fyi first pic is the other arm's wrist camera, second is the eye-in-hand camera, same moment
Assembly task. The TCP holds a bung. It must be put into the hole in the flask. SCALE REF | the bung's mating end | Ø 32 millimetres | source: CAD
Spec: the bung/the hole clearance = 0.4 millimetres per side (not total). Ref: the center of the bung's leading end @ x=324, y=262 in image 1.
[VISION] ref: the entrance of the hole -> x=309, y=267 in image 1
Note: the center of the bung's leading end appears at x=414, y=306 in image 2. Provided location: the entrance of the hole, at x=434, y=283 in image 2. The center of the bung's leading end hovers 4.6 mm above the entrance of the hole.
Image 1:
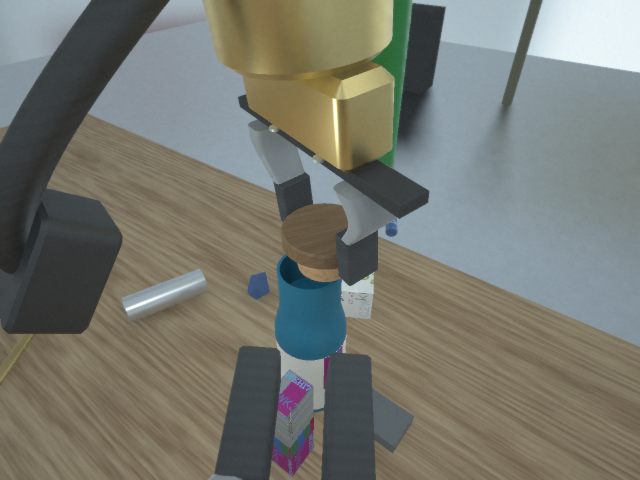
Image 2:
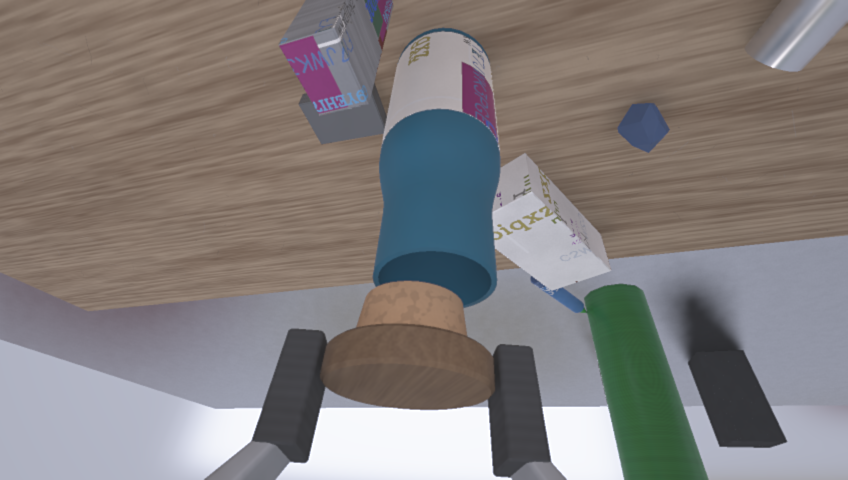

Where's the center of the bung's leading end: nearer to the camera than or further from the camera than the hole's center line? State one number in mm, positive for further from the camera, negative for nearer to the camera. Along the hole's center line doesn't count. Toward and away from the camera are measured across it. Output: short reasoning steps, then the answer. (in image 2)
Image 2: leading end at x=414, y=306, hole at x=434, y=283
Image 1: leading end at x=324, y=262, hole at x=309, y=267
Let g be the gap along the axis, d the offset away from image 2's camera, and s the offset to the right in image 2
s ≈ -5.6 mm
In image 2 it looks 7.0 mm out along the axis: 0.87 g + 0.5 d + 0.02 s = 7.0
In image 1 it looks 8.4 mm across the axis (right is positive): 0.83 d - 0.56 s = 8.4
Solving: g = 4.5 mm, d = 6.3 mm
=> 6.3
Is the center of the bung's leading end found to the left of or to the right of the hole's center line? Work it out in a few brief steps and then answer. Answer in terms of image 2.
Leading end at x=414, y=306, hole at x=434, y=283
Gap along the axis ≈ 4.6 mm
Pushed straight in, it lands at x=415, y=292
Its miss has a component of 18.7 px to the left
Scale that way ≈ 3.35 px/mm
Offset = 18.7 / 3.35 = 5.6 mm
=> Left
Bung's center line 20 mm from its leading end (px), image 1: x=325, y=233
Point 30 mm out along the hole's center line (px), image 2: x=429, y=391
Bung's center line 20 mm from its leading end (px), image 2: x=408, y=374
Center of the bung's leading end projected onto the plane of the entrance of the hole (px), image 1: x=324, y=268
